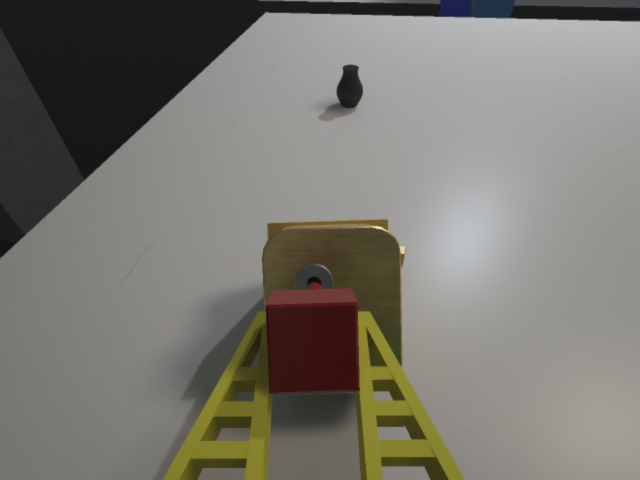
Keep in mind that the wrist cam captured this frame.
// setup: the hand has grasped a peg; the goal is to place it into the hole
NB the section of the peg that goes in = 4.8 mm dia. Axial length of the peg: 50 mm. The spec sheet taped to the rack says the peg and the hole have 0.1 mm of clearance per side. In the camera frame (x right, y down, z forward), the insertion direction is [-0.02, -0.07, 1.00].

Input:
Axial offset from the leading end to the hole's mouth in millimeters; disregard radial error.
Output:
Hard to tell when looking along the axis: about 0 to 13 mm. A look from the side would settle it.
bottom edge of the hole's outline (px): [314, 291]
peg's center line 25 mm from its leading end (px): [313, 311]
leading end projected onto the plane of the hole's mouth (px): [314, 283]
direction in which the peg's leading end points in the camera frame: [-0.01, -0.07, 1.00]
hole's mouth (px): [314, 283]

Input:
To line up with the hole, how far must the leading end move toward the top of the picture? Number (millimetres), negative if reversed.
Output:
0
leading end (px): [314, 289]

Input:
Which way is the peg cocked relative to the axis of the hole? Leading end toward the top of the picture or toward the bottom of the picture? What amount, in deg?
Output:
0 deg
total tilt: 0 deg
